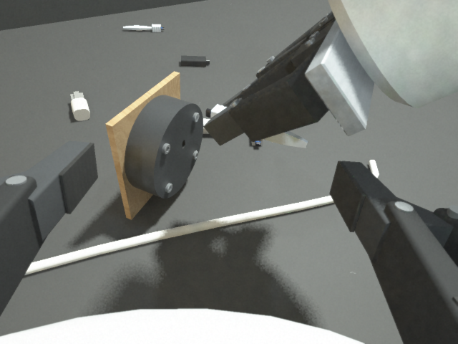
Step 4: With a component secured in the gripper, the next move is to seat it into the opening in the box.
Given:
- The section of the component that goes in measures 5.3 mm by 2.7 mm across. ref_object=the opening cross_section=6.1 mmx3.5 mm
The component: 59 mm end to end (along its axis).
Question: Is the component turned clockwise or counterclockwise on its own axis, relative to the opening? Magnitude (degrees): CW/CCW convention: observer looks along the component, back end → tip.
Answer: Unclear from this view: somewhere between 26.0 degrees clockwise and 24.0 degrees counterclockwise. I'd look again from closer, or from another side.
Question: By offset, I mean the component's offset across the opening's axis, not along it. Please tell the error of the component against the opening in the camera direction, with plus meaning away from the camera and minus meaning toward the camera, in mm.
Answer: -26.5 mm
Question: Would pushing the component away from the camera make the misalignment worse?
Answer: No
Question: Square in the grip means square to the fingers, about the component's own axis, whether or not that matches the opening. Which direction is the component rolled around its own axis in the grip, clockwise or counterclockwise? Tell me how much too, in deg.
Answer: Can't tell exactly from this view: probably between 42.0 degrees clockwise and 8.0 degrees counterclockwise. A closer look or another angle would help.
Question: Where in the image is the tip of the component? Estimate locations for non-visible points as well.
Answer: (206, 112)
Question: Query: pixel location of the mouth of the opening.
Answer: (183, 144)
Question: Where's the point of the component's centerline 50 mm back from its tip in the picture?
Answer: (290, 139)
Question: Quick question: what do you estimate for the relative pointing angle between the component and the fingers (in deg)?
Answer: 47.4 degrees
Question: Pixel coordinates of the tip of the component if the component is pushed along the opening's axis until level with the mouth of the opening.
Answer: (177, 103)
